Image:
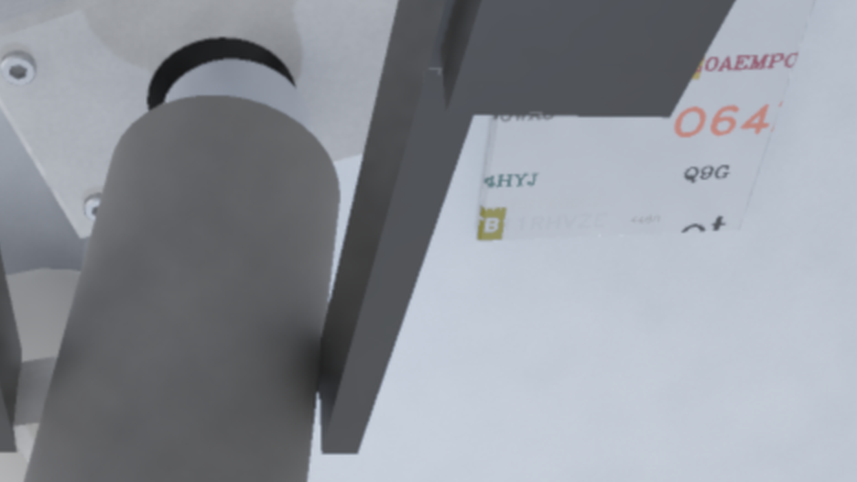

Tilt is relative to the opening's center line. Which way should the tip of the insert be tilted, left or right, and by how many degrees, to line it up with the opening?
Left, 8 degrees
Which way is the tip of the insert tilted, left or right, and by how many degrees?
Right, 8 degrees
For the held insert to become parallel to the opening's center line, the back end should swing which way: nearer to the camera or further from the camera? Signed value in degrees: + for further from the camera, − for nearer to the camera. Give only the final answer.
1
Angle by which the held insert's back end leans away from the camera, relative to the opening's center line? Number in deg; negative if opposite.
-1
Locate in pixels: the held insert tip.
[237, 120]
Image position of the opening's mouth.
[221, 100]
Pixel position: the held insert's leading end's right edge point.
[308, 123]
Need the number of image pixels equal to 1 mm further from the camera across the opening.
6.5
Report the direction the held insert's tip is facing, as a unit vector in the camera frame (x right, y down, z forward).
[0.14, -0.78, 0.61]
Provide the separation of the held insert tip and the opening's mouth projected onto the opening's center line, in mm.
3.7 mm
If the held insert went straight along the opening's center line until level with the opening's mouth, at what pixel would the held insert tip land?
[236, 101]
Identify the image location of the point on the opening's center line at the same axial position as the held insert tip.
[222, 119]
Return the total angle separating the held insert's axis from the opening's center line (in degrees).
8°
